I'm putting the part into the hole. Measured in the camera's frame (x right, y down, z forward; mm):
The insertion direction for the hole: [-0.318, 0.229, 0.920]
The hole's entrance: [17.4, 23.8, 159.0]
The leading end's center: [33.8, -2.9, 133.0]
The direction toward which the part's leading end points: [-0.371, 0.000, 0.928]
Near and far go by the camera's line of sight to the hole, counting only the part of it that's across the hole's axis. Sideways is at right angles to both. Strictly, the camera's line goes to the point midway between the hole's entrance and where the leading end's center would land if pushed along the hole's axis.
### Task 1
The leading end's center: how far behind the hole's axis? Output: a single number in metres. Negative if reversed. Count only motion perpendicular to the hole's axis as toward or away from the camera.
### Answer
0.012

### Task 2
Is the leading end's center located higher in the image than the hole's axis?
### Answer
yes

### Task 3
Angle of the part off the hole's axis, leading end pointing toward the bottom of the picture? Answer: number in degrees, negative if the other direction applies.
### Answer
-14
